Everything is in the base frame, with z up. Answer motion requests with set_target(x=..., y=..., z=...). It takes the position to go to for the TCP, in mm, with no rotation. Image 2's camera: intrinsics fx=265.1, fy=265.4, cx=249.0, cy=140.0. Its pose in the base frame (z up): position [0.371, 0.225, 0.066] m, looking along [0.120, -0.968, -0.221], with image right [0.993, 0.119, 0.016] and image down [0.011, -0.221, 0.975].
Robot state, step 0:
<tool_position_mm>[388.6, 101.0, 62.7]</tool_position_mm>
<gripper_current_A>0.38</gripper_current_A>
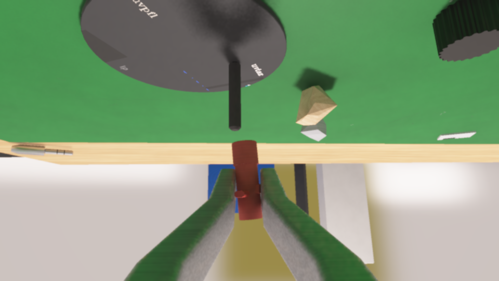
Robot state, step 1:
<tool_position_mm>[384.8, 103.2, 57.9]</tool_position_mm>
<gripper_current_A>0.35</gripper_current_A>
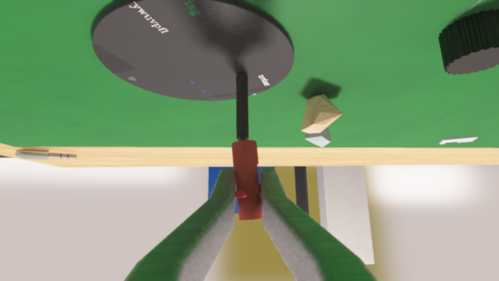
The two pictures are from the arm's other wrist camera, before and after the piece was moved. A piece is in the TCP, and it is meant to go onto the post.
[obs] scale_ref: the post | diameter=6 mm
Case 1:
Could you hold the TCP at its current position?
set_target(x=384.8, y=103.2, z=57.9)
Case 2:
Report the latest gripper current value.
0.35 A
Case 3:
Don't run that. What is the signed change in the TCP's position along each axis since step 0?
[-3.8, 2.2, -4.8]
